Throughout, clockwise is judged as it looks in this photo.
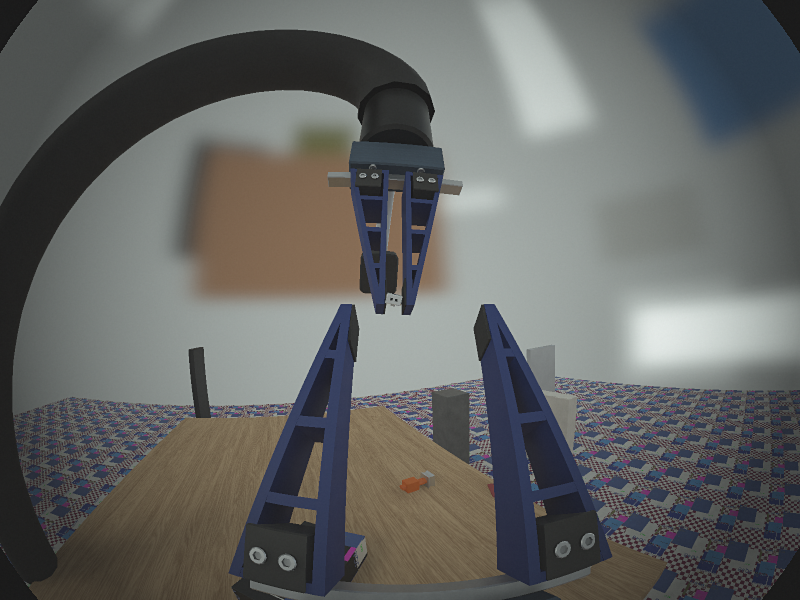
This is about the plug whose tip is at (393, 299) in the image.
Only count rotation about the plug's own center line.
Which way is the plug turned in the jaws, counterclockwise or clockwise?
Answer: clockwise
